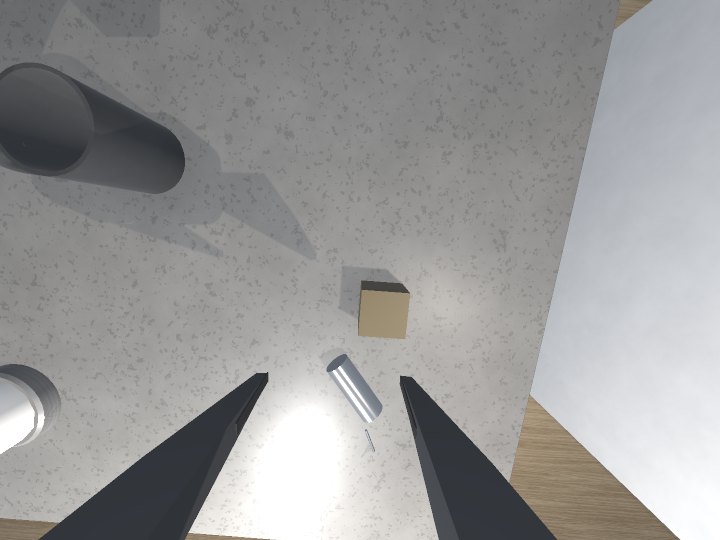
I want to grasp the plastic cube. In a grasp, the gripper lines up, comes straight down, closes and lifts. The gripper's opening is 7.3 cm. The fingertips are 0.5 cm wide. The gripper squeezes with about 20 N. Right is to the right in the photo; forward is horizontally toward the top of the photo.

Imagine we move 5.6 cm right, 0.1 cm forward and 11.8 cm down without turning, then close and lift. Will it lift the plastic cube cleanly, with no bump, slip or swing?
No
